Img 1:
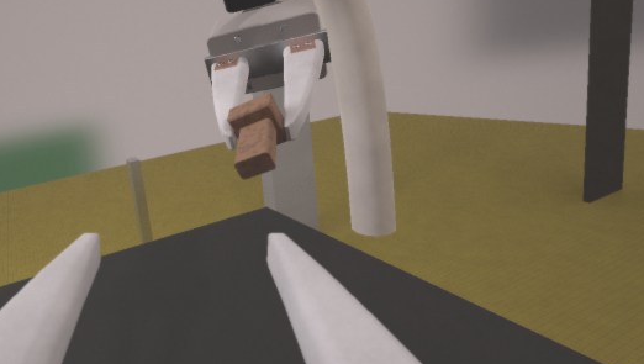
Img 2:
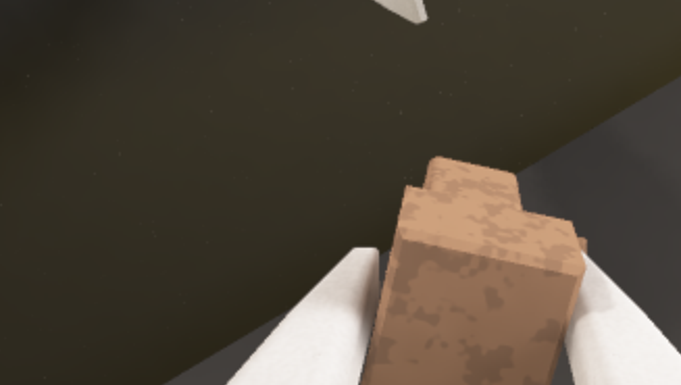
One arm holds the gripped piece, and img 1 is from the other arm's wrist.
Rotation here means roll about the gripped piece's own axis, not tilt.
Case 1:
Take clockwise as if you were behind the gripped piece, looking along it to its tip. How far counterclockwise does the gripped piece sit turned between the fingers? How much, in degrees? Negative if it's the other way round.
-13

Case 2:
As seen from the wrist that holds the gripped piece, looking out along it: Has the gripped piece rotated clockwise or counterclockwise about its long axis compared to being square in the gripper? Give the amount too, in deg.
clockwise, 13°

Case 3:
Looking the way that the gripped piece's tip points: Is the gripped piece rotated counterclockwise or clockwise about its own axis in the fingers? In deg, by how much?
clockwise, 13°

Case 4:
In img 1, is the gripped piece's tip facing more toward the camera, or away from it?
toward
